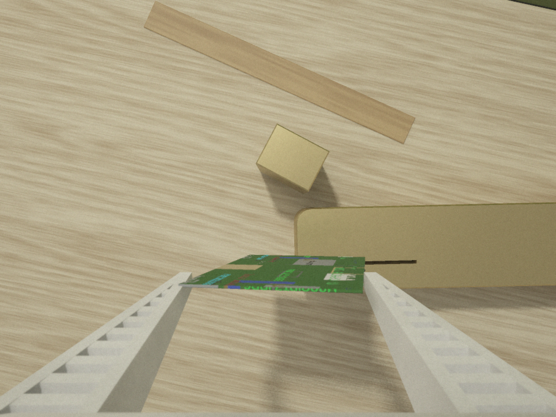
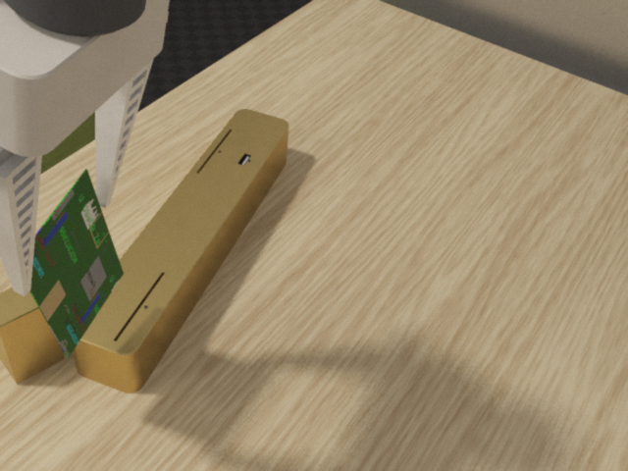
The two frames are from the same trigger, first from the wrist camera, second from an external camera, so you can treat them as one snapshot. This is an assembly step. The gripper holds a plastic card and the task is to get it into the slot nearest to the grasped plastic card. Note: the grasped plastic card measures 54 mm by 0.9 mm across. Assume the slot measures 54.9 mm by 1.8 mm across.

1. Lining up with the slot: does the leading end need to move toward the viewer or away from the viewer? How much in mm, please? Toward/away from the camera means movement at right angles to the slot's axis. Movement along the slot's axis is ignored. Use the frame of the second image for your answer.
Away, 20 mm
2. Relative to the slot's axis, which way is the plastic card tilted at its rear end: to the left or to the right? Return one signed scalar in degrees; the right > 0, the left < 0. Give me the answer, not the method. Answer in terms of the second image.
-7
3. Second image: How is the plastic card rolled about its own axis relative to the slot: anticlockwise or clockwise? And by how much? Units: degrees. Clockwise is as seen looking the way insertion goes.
Clockwise, 1 deg
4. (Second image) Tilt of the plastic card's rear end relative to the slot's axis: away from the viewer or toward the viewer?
Toward
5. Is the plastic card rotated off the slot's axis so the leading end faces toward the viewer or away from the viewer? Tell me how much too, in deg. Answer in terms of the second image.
Away, 8 deg
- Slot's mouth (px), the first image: (363, 263)
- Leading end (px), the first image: (306, 256)
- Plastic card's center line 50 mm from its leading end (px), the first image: (288, 271)
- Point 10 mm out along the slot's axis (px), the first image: (366, 265)
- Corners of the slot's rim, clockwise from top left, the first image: (310, 262), (415, 260), (415, 263), (310, 265)
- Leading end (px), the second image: (96, 314)
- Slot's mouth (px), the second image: (140, 305)
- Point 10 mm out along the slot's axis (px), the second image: (138, 293)
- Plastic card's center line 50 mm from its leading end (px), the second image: (72, 260)
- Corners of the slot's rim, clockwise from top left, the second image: (161, 272), (164, 273), (116, 340), (113, 339)
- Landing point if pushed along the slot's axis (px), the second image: (101, 340)
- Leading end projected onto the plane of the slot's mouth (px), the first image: (303, 251)
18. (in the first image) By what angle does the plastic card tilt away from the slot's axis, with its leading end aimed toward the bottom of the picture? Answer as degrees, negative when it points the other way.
0
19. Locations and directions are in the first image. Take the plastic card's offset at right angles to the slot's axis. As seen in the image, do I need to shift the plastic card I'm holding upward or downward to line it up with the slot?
downward
